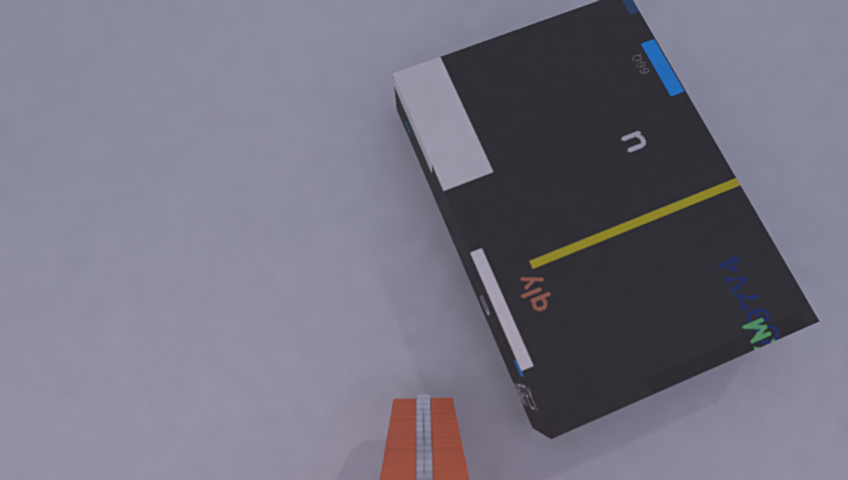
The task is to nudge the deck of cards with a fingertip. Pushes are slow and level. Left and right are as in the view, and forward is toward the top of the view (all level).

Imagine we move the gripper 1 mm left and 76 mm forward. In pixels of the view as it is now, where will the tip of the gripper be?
(418, 113)

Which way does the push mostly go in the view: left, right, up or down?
up

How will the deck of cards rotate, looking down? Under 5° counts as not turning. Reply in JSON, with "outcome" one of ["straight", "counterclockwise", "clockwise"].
{"outcome": "clockwise"}

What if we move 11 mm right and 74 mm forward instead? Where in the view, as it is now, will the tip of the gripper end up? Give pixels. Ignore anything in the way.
(464, 120)

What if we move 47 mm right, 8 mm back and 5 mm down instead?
(624, 453)

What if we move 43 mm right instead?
(613, 419)

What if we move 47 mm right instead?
(629, 419)

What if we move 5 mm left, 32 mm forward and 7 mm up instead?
(401, 276)

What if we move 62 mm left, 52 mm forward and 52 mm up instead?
(12, 95)
